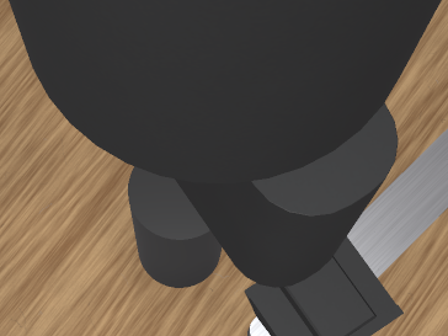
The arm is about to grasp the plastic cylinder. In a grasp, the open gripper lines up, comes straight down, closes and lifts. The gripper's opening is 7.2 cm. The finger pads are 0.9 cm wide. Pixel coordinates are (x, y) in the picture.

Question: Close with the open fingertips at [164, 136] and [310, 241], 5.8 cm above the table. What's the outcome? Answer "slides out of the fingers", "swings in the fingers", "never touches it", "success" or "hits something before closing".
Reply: slides out of the fingers
